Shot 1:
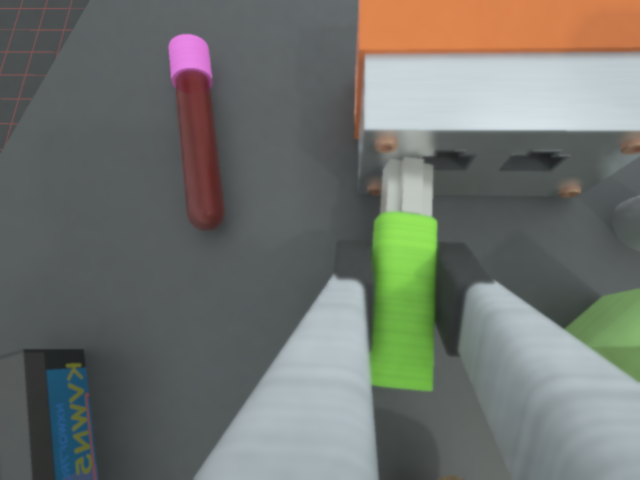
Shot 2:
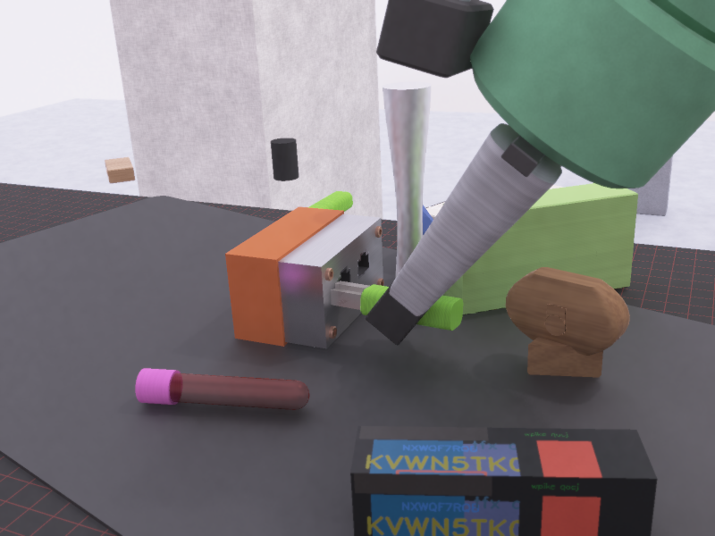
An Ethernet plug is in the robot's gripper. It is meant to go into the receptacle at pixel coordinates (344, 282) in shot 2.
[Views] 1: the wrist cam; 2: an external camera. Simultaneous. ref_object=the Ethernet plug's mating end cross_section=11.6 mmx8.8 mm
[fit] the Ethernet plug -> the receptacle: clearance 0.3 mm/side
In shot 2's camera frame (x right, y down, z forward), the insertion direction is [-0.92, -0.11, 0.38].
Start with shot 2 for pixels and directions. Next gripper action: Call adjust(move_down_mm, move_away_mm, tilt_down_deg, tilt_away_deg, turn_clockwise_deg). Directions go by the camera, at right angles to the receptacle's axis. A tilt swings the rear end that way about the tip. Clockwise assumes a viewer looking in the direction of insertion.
adjust(-5.4, 7.5, -2, 3, -9)
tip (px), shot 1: (407, 166)
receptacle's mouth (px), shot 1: (443, 162)
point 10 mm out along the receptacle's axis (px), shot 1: (445, 198)
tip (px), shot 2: (337, 294)
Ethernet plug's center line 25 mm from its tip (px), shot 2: (388, 302)
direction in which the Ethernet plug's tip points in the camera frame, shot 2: [-0.89, -0.13, 0.43]
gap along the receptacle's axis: 0 mm
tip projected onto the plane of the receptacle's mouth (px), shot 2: (335, 294)
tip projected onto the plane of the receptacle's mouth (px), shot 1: (407, 164)
